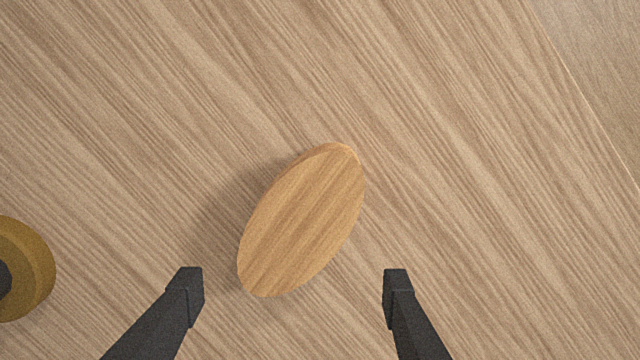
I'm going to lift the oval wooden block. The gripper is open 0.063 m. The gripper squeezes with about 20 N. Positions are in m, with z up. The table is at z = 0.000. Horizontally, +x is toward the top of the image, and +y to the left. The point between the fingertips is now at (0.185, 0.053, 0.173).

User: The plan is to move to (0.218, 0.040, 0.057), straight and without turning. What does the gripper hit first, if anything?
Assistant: Nothing

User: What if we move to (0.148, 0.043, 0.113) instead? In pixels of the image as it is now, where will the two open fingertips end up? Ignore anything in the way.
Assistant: (260, 288) and (380, 289)

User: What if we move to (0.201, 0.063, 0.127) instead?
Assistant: (207, 201) and (346, 202)

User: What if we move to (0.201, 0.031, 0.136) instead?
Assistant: (276, 207) and (422, 208)

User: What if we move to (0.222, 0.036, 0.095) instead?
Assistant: (275, 143) and (396, 144)
